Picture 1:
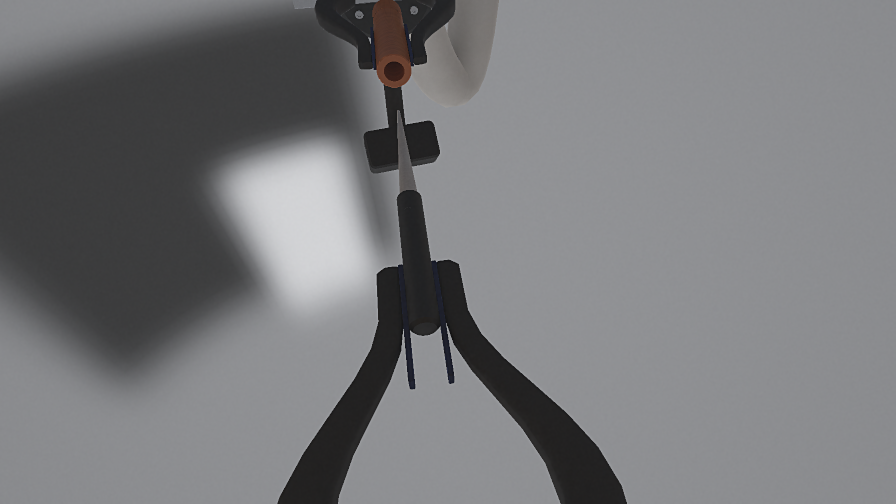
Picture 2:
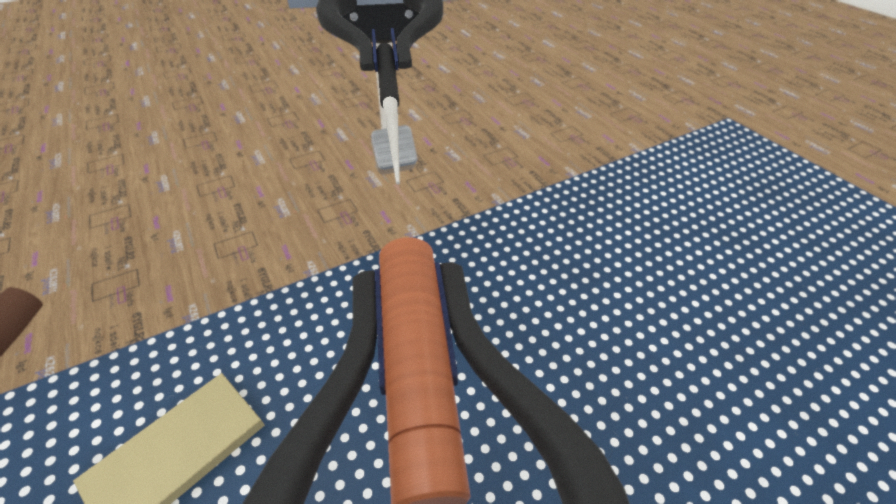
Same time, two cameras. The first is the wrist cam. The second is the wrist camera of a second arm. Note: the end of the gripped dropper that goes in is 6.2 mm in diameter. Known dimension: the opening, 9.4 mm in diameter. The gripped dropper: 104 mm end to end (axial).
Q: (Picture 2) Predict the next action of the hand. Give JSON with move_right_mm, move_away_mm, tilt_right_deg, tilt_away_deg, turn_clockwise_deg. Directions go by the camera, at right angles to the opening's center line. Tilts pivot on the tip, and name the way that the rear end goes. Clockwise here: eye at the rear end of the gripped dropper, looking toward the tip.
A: {"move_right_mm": 0.4, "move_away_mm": 0.2, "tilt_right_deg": 0, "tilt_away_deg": 0, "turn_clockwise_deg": 0}
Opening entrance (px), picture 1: (394, 71)
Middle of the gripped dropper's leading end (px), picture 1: (398, 111)
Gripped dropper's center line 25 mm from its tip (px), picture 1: (402, 147)
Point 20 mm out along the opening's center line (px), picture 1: (397, 93)
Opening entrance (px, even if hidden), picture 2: (406, 255)
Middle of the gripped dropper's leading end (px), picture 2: (398, 183)
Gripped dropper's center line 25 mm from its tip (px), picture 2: (393, 141)
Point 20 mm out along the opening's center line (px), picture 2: (401, 209)
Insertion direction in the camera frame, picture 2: [0.14, 0.74, -0.66]
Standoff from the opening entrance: 33 mm
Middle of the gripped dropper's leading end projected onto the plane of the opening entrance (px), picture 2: (405, 254)
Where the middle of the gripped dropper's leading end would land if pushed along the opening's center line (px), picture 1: (393, 72)
